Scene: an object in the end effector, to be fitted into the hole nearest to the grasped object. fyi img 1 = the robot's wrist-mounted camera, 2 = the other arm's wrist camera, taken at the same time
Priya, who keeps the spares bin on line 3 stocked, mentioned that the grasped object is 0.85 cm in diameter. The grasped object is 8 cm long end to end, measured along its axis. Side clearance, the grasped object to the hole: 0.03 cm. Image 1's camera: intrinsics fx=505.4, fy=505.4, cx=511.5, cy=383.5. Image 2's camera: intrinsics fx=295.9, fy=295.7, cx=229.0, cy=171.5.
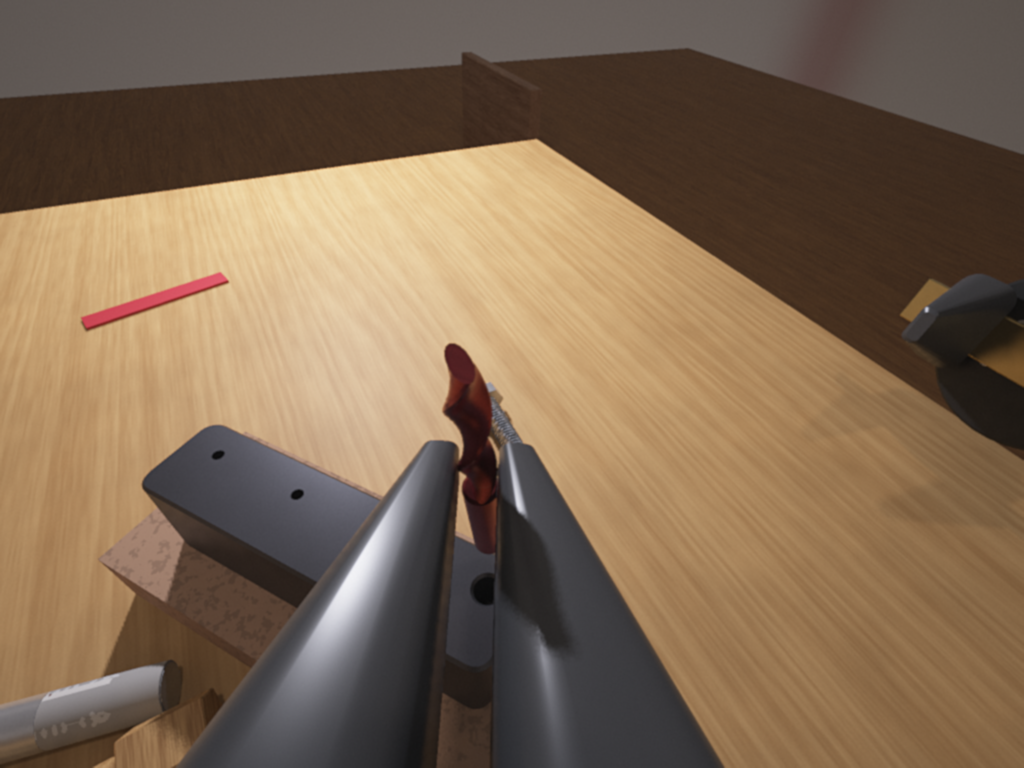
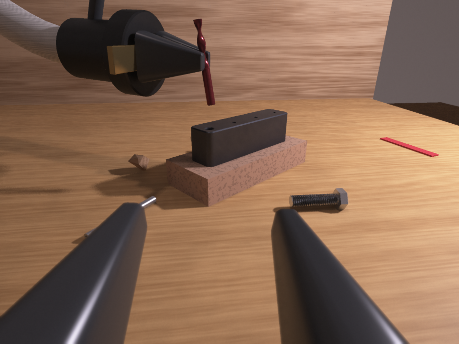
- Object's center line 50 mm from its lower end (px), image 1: (475, 457)
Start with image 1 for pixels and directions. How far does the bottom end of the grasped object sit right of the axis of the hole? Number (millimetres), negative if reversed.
+0.1
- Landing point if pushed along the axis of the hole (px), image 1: (488, 580)
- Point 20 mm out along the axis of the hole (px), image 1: (488, 558)
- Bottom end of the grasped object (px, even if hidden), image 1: (489, 539)
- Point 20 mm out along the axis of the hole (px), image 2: (209, 109)
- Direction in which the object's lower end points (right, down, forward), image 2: [0.15, 0.95, 0.28]
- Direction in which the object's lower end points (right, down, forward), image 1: [0.02, 0.58, 0.82]
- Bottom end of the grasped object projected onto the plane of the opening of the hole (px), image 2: (211, 128)
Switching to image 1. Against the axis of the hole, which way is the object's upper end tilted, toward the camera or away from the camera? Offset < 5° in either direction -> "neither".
Toward
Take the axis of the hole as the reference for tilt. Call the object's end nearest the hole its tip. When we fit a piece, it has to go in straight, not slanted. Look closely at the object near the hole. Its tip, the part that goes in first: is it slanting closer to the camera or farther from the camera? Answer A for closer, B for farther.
B
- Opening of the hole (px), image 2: (209, 128)
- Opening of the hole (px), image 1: (487, 589)
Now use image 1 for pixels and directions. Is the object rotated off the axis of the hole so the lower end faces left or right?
Right
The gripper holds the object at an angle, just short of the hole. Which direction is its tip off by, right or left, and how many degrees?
Right, 3.7 degrees
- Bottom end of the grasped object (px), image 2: (211, 105)
